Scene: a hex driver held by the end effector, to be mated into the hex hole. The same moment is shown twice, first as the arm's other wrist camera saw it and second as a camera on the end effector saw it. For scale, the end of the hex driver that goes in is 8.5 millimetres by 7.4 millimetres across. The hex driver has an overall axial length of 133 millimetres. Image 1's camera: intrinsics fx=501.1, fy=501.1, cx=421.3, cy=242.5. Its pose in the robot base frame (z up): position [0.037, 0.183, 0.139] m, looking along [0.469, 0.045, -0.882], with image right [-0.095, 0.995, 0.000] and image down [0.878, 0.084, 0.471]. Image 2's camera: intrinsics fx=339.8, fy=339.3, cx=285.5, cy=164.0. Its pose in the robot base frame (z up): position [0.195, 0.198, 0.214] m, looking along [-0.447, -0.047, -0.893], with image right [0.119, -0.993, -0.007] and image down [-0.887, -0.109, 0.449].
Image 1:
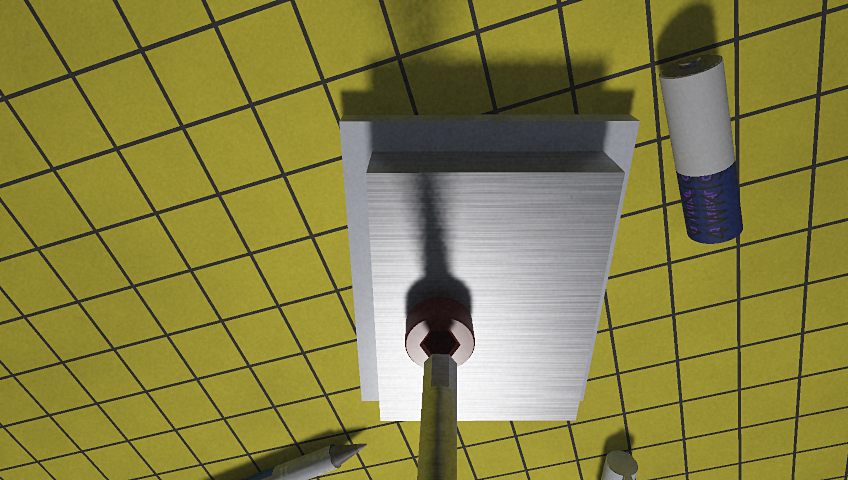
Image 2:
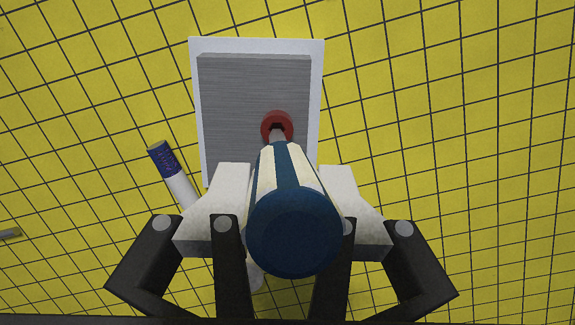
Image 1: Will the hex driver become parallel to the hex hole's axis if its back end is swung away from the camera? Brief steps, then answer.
Tip at (440, 361)
20 mm back along its center line: (438, 434)
If it were straight, that would be at (443, 422)
The difference has a component of 14.6 px away from the camera
At about 3.13 px/mm, that's 14.6 / 3.13 = 4.7 mm
Its back end leans asin(4.7 / 20) = 14° that way, so its tip points towards the camera
=> No

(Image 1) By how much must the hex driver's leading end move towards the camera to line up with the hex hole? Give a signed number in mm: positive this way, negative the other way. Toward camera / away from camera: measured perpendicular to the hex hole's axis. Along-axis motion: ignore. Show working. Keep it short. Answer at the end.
Image 1: tip at (440, 361), hex hole at (440, 344)
Image 2: tip at (276, 135), hex hole at (276, 130)
Let g be the gap along the axis, d the offset away from image 1's camera, and s the offset to the right in image 1
s ≈ -0.1 mm
In image 1 it looks 4.1 mm out along the axis: 0.64 g + 0.77 d = 4.1
In image 2 it looks 2.5 mm out along the axis: 0.36 g - 0.93 d + 0.12 s = 2.5
Solving: g = 6.6 mm, d = -0.2 mm
=> -0.2

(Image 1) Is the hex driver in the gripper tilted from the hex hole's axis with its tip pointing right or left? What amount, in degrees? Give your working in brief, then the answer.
Tip at (440, 361)
20 mm back along its center line: (438, 434)
If it were straight, that would be at (443, 422)
The difference has a component of 5.9 px left
At about 4.43 px/mm, that's 5.9 / 4.43 = 1.3 mm
Its back end leans asin(1.3 / 20) = 4° that way, so its tip points right
=> Right, 4°

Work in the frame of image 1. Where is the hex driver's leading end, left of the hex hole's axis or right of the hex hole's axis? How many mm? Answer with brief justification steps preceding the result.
Tip at (440, 361), hex hole at (440, 344)
Gap along the axis ≈ 6.6 mm
Pushed straight in, it lands at (439, 344)
Its miss has a component of 0.2 px left
Scale that way ≈ 3.71 px/mm
Offset = 0.2 / 3.71 = 0.1 mm
=> Left, 0.1 mm
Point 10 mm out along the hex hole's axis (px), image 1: (441, 370)
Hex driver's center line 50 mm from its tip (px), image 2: (279, 152)
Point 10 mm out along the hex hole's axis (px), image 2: (276, 137)
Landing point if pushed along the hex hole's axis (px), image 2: (276, 130)
